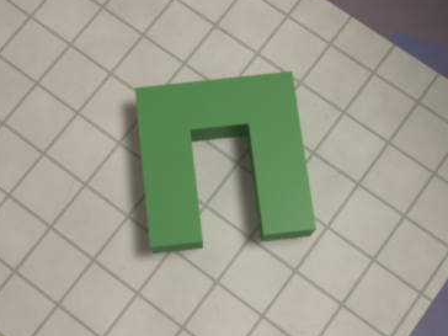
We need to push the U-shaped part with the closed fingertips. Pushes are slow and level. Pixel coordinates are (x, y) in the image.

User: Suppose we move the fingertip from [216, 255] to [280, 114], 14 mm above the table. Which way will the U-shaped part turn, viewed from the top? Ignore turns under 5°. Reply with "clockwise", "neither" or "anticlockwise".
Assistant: anticlockwise
